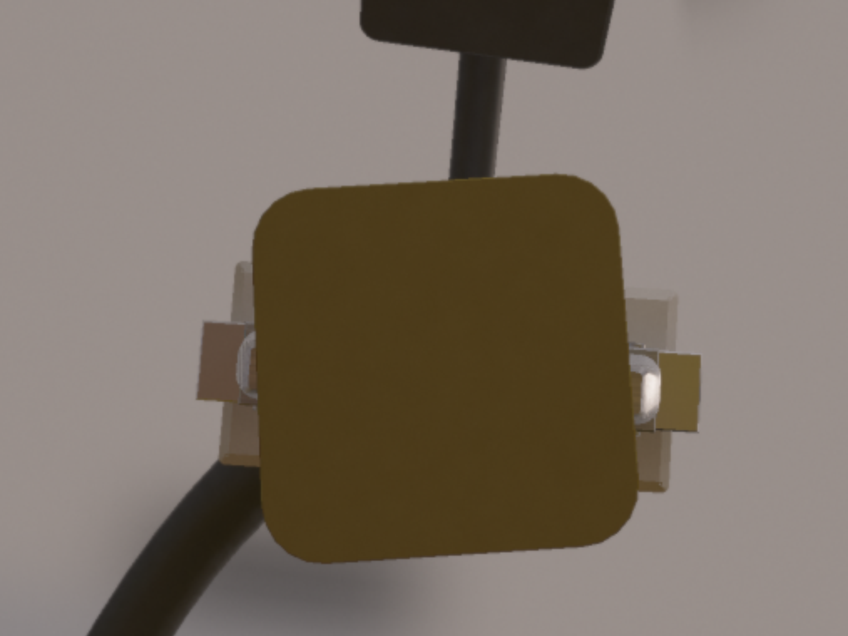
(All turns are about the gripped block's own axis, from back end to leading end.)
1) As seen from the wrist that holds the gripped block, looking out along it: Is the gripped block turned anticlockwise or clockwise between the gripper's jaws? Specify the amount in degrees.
Clockwise, 7 deg
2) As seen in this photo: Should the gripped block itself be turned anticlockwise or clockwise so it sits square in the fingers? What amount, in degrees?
Clockwise, 7 deg
